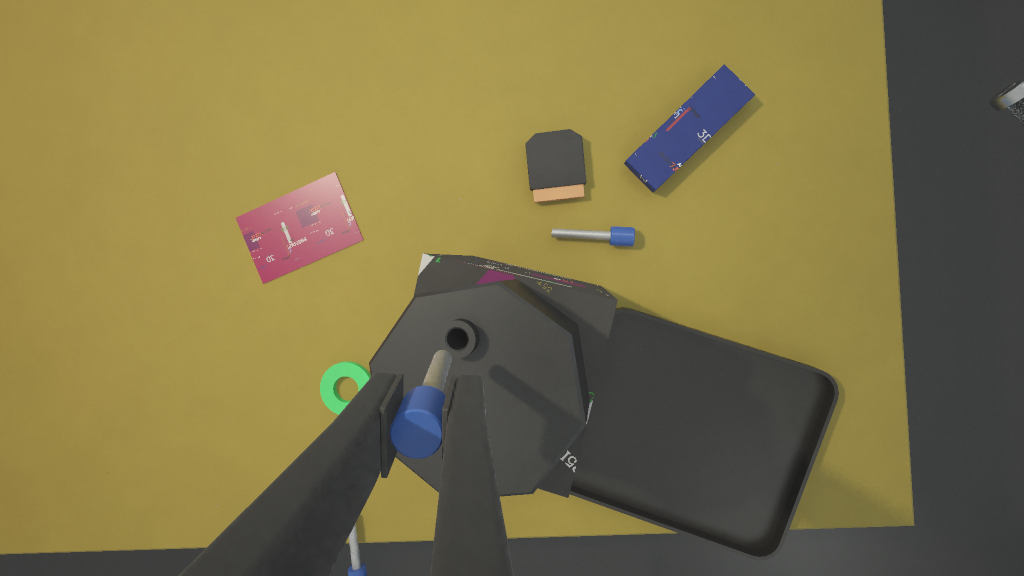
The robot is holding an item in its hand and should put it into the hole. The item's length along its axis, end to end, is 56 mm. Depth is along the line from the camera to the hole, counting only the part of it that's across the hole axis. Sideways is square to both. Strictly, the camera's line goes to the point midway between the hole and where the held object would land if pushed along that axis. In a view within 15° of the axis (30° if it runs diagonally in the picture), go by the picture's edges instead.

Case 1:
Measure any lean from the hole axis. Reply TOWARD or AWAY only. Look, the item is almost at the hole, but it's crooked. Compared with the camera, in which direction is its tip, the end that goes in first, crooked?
AWAY

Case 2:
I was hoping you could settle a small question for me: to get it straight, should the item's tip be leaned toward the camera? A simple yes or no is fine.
Yes

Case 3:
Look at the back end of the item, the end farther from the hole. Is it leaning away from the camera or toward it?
Toward it

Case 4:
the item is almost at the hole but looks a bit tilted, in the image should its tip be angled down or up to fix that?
its tip should be angled down.

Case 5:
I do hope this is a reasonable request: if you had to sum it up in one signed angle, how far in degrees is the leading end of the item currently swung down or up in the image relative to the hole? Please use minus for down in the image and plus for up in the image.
+14°

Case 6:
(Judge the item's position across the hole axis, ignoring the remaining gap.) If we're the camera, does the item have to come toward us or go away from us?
toward us

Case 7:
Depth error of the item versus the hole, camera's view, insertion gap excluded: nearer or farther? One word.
farther

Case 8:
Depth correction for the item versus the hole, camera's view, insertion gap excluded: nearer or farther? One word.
nearer

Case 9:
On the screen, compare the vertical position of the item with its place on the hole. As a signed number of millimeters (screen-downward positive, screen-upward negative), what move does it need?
-3.9 mm

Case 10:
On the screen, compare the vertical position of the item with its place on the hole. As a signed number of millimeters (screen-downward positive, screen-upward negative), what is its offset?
+3.9 mm

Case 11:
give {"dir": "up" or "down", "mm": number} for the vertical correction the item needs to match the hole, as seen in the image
{"dir": "up", "mm": 3.9}
